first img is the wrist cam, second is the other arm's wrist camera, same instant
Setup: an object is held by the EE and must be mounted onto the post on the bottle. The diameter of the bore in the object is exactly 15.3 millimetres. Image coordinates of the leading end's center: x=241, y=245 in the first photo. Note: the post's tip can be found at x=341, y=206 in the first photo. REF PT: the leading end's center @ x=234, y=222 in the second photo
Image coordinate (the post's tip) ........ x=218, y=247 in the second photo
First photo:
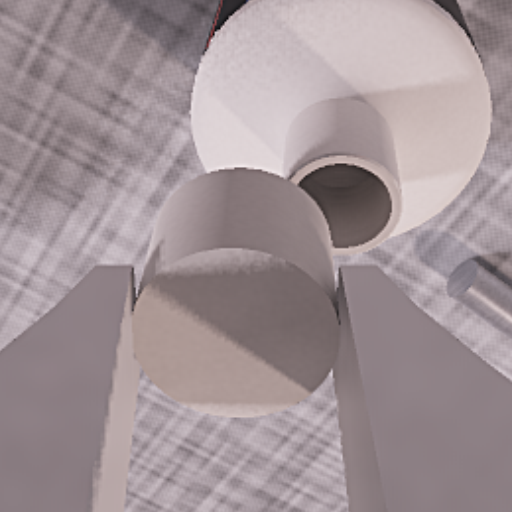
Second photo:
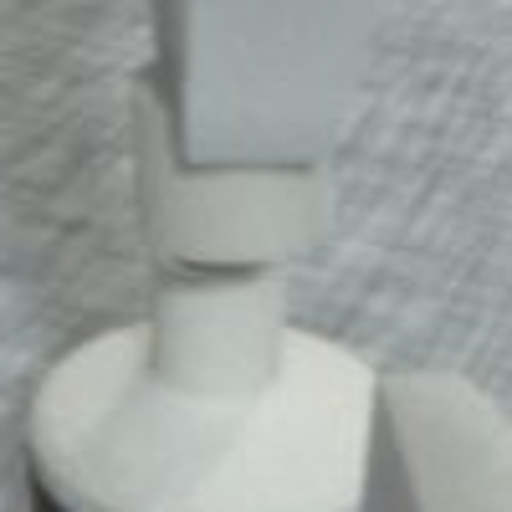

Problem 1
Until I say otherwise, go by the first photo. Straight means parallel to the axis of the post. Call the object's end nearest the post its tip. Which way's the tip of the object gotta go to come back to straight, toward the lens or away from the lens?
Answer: Toward
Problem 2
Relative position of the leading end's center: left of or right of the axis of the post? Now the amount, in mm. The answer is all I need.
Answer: 10.5 mm left
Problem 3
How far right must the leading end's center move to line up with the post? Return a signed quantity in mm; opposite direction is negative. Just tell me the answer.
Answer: +10.5
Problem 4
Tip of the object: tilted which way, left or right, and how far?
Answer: 2° to the left
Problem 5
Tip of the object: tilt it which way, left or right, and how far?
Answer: 2° to the right
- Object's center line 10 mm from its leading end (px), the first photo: x=237, y=304
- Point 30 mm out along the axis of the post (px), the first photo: x=347, y=412
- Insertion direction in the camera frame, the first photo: [0.09, -0.44, 0.89]
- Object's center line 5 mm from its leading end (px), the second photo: x=231, y=174
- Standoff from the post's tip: 8.3 mm
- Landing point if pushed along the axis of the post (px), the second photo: x=232, y=298
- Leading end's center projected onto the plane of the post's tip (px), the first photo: x=247, y=201
